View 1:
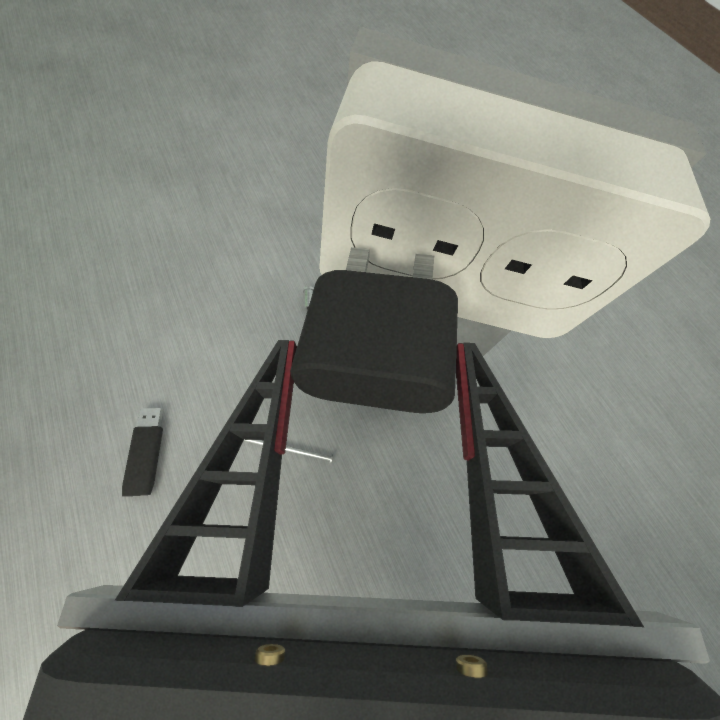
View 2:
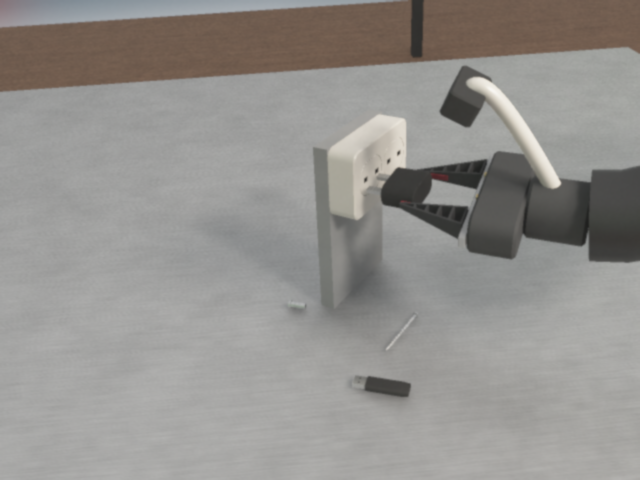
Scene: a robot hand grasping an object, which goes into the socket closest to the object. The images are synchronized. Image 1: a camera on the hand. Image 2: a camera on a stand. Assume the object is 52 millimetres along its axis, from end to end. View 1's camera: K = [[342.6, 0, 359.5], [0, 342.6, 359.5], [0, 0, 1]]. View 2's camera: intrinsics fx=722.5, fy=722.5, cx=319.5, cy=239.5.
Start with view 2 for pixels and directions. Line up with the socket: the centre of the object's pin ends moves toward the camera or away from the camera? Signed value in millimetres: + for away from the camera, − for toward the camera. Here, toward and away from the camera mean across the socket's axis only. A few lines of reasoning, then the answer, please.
View 2: leading end at [372, 182], socket at [371, 175]
View 1: leading end at [392, 254], socket at [414, 239]
Let g be the gap along the axis, d the offset away from view 2's camera, and s the offset downward in view 2
s ≈ 6.6 mm
In view 2 it looks 2.9 mm out along the axis: 0.9 g + 0.43 d = 2.9
In view 1 it looks -6.7 mm across the axis (right is positive): 0.78 d - 0.62 s = -6.7
Solving: g = 4.8 mm, d = -3.3 mm
=> 3.3

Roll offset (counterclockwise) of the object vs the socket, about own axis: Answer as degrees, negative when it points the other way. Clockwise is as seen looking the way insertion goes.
10

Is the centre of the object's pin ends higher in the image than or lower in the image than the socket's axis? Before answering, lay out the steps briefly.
Leading end at [372, 182], socket at [371, 175]
Gap along the axis ≈ 4.8 mm
Pushed straight in, it lands at [368, 181]
Its miss has a component of 7.0 px down in the image
Scale that way ≈ 1.05 px/mm
Offset = 7.0 / 1.05 = 6.7 mm
=> lower
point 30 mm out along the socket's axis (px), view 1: [402, 312]
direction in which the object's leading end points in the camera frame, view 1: [0.16, -0.87, 0.47]
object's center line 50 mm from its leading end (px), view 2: [421, 191]
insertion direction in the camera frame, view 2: [-0.85, -0.23, 0.47]
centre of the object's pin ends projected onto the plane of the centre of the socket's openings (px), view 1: [394, 244]

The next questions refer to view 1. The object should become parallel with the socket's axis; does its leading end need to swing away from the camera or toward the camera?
toward

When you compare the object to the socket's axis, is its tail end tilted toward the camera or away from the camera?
toward

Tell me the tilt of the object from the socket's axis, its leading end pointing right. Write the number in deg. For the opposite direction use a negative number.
-1

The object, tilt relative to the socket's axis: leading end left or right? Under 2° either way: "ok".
ok

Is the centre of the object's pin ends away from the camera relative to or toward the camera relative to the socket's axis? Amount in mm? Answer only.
away, 3.4 mm

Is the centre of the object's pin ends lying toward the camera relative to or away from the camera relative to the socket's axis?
away
